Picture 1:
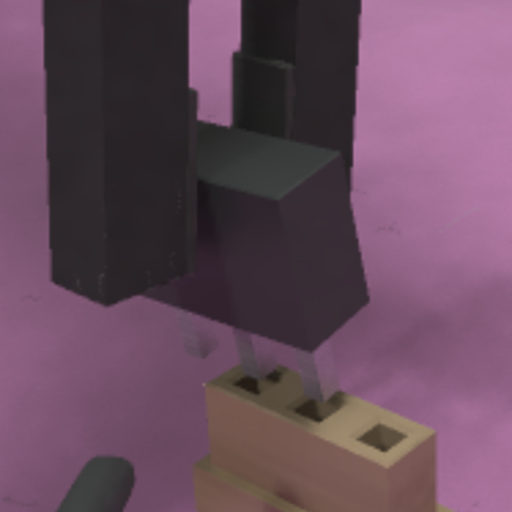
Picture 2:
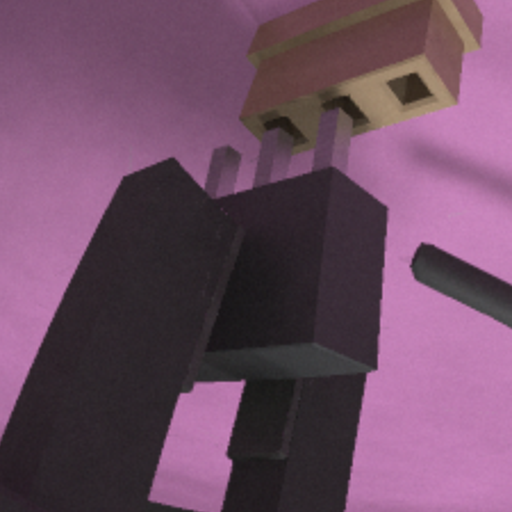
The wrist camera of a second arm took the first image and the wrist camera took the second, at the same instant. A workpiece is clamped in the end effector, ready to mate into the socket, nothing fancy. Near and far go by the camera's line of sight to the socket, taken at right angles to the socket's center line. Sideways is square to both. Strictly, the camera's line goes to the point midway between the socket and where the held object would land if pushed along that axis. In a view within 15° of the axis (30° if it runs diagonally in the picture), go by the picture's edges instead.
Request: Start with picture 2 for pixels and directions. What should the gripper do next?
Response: Swing the workpiece's rear end 5 degrees to the left and 8 degrees toward the viewer, pivoting on its leading end. Move the workpiece 9 mm to the right and 8 mm toward the viewer. Then push it straight in.
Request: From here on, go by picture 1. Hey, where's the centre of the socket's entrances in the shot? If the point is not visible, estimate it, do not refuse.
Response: (317, 405)
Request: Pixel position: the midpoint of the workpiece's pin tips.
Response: (260, 370)
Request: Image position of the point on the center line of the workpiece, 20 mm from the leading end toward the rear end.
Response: (232, 258)
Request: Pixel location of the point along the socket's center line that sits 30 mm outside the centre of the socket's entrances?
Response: (309, 216)
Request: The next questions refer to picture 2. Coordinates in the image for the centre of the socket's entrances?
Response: (342, 114)
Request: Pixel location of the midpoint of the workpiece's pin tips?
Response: (278, 135)
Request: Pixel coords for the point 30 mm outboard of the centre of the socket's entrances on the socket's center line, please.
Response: (302, 282)
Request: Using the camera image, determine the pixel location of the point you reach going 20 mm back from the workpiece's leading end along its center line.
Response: (258, 250)
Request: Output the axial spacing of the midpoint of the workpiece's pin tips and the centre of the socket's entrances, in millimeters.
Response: 1
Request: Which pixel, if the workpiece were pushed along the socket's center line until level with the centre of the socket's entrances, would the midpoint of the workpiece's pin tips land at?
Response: (280, 130)
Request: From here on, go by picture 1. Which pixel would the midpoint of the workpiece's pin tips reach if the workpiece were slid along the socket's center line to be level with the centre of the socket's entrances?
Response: (260, 376)
